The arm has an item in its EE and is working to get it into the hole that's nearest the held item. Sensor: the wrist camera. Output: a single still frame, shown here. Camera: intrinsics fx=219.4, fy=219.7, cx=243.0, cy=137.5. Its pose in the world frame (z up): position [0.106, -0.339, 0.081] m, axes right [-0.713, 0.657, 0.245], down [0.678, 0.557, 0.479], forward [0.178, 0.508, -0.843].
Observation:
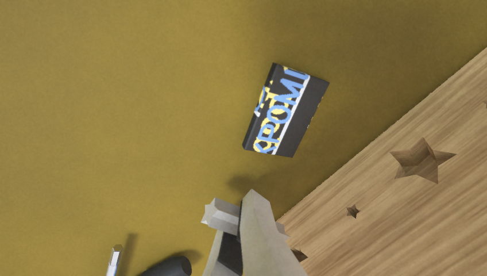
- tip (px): (280, 237)
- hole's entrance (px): (294, 256)
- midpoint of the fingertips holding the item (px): (243, 215)
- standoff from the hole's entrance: 12.7 mm
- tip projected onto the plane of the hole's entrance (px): (294, 245)

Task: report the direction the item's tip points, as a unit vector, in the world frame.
[-0.13, 0.99, -0.01]

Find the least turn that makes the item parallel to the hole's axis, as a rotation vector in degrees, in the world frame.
[0, 0, -8]

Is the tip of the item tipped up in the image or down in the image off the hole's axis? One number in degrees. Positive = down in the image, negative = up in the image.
-7

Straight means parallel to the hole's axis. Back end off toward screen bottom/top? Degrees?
Toward screen bottom, 7°

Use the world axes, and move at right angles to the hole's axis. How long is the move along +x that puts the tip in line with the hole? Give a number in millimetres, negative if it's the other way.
2.6

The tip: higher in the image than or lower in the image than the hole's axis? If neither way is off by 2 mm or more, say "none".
higher

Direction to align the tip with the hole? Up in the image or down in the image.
down

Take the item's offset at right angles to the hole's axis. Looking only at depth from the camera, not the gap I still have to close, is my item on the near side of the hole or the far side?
It's on the far side.

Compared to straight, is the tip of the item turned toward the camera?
Yes

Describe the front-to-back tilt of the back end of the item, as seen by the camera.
Leaning away from the camera

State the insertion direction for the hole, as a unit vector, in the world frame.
[0.00, 1.00, 0.00]
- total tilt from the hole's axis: 8°
